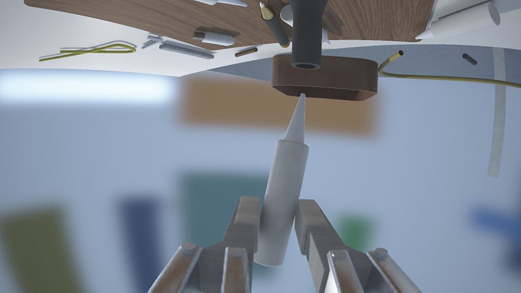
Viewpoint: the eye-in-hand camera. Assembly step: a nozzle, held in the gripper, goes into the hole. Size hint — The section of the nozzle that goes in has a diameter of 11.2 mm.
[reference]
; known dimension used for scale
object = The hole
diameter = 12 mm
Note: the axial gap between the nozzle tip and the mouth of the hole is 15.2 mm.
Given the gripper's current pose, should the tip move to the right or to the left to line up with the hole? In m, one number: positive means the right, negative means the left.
0.001
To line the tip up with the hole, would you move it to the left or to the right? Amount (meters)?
0.001 m right
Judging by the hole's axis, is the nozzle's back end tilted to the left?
yes
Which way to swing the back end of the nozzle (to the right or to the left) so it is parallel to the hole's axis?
right
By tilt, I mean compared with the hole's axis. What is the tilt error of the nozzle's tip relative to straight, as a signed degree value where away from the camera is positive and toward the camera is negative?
+15°
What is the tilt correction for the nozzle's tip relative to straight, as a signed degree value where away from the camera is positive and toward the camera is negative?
-15°
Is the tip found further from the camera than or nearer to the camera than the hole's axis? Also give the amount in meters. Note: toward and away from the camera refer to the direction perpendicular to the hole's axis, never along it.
Unclear from this view: somewhere between 0.005 m nearer and 0.006 m further. I'd look again from closer, or from another side.
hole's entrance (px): (306, 66)
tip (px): (303, 94)
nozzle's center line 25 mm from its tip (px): (294, 139)
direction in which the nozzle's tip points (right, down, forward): [0.22, -0.97, 0.11]
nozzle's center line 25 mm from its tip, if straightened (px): (300, 140)
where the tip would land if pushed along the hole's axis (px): (304, 66)
